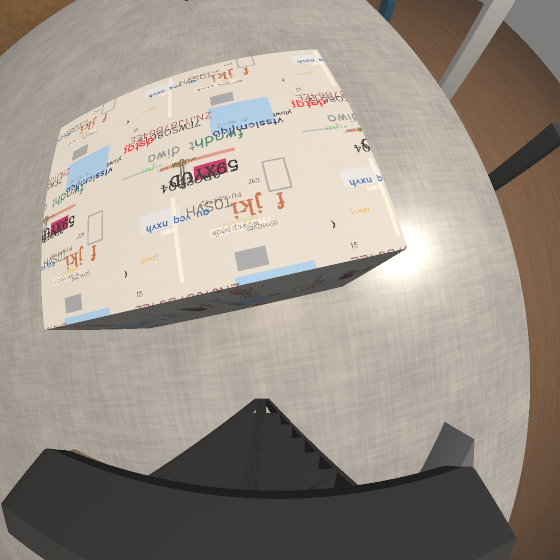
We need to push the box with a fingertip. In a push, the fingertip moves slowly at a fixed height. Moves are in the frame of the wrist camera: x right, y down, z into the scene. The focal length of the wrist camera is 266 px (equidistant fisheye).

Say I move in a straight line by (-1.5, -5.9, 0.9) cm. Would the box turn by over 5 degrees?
No

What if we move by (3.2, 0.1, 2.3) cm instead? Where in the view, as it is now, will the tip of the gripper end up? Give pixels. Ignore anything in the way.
(325, 384)

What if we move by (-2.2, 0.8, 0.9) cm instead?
(219, 405)
